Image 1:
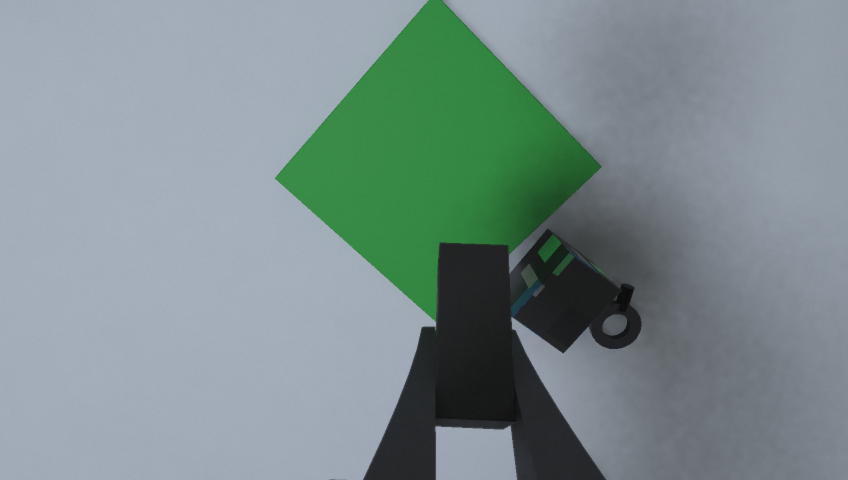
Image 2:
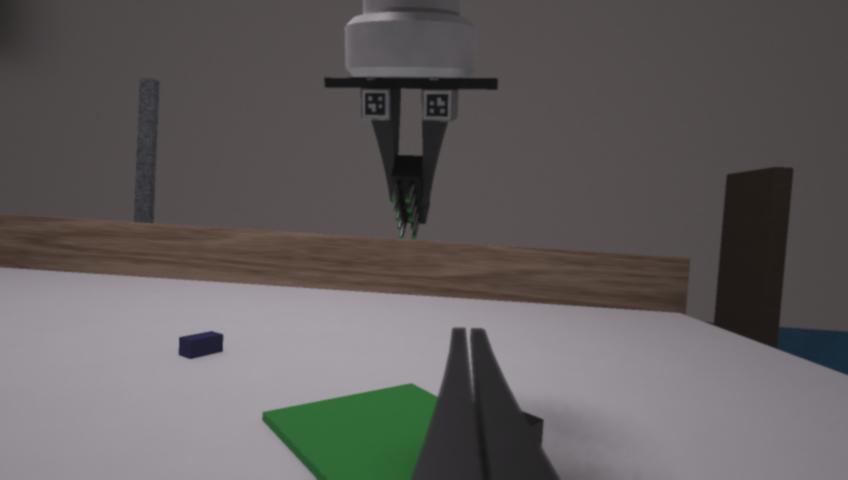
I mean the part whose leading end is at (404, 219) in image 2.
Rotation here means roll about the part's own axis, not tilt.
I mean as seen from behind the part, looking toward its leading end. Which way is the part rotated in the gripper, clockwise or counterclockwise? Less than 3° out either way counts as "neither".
neither

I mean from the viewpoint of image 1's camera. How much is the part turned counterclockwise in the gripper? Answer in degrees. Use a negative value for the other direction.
-1
